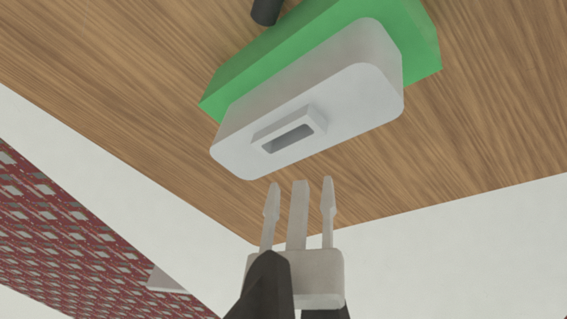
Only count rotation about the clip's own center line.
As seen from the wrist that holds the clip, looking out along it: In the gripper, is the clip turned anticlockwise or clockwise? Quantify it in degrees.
32° clockwise
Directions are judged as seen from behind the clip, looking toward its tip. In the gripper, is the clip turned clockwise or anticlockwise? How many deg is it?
32° clockwise
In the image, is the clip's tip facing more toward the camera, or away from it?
Away
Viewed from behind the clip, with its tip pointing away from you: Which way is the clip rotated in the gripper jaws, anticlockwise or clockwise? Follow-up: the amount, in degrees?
32° clockwise
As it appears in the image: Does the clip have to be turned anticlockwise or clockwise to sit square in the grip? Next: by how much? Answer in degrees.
32° anticlockwise
